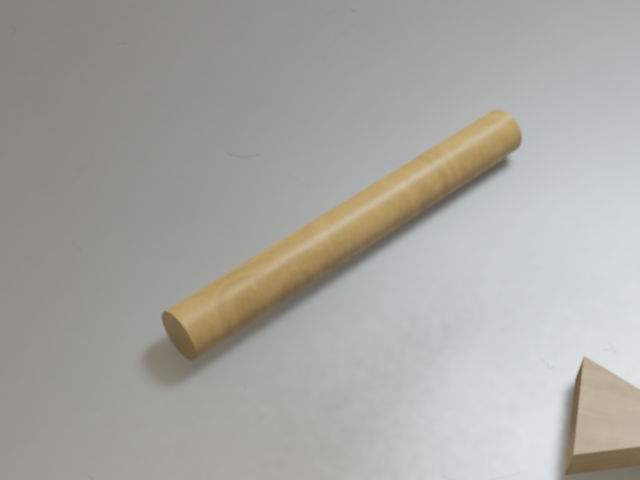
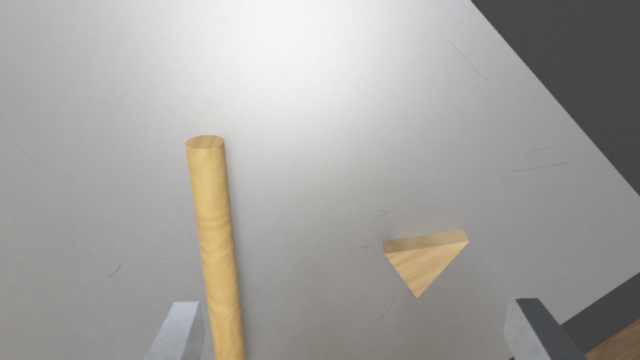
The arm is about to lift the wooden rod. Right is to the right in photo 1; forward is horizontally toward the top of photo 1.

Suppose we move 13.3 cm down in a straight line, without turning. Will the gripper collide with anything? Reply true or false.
false
